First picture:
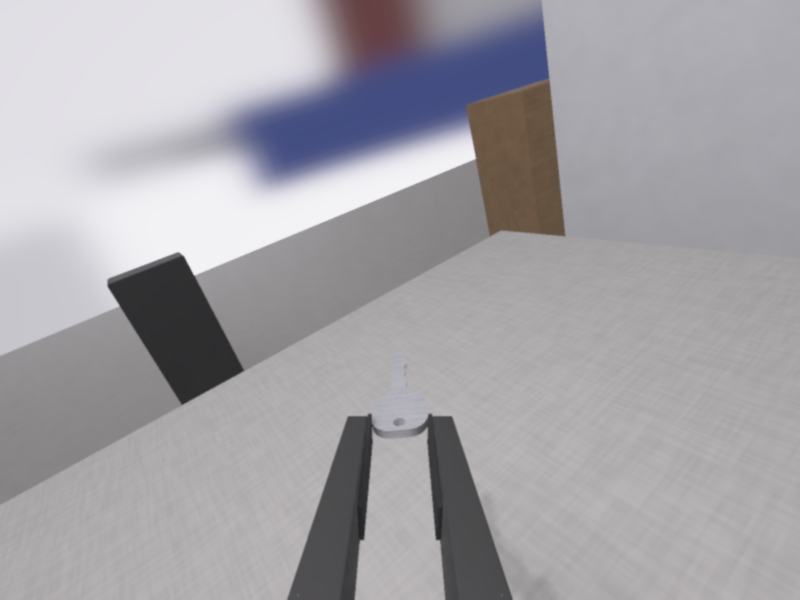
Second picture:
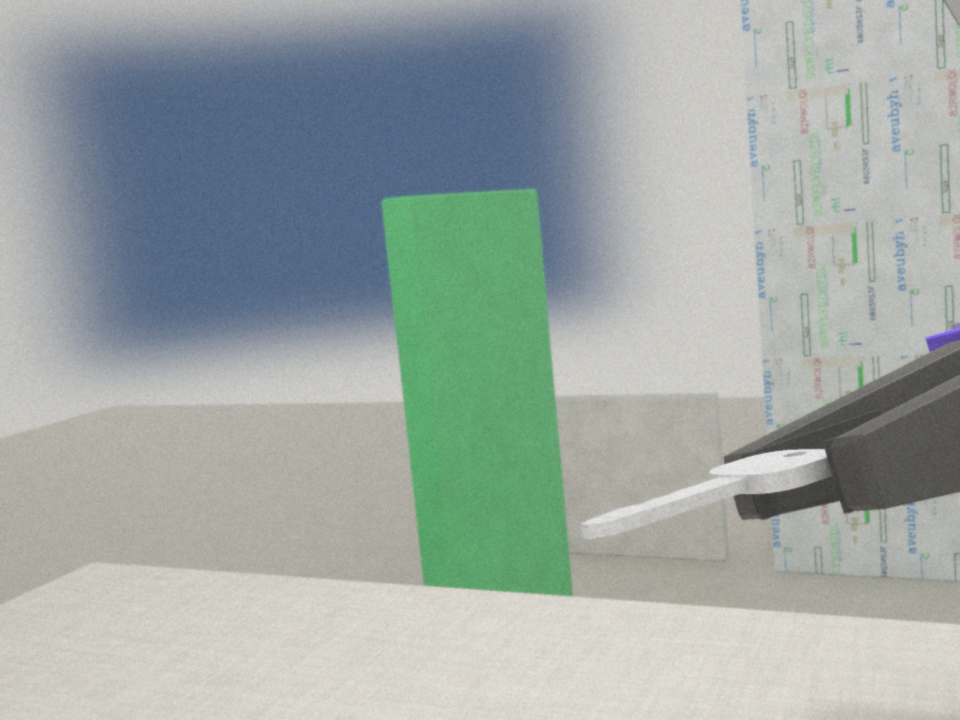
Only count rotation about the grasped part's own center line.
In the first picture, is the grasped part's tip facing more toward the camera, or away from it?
away
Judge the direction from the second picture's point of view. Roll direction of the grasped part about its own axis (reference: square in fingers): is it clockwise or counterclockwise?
clockwise
